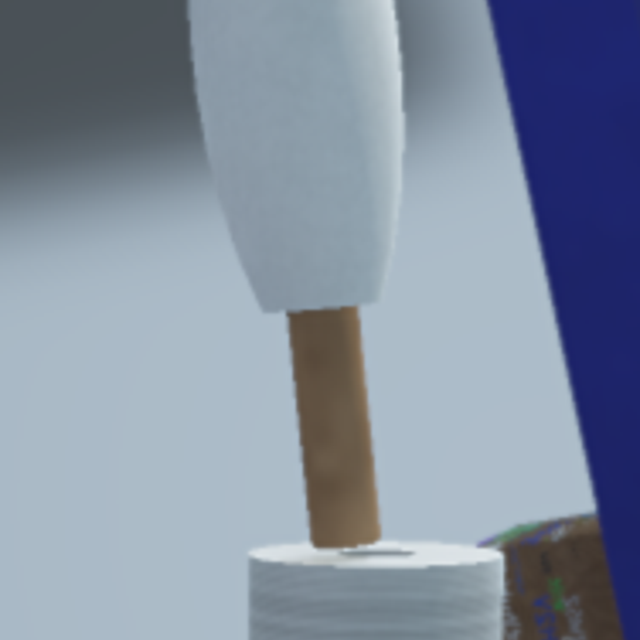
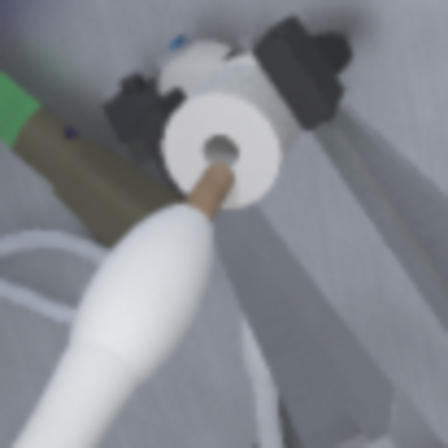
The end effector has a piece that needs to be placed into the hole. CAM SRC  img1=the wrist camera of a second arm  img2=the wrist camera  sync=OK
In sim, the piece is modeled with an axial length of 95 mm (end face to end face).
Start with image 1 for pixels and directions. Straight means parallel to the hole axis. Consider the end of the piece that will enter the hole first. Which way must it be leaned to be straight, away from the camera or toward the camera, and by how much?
Toward the camera, 3°
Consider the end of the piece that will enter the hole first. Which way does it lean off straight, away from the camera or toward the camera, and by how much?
Away from the camera, 3°
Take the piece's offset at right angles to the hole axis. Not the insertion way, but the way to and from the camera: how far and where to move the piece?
3 mm farther from the camera
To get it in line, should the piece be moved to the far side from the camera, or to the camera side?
To the far side from the camera, 3 mm.
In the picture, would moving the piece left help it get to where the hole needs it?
No
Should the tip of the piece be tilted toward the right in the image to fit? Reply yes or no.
no
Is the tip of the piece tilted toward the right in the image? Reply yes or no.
yes
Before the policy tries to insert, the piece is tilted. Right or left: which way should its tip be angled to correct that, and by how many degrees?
Left, 6 degrees
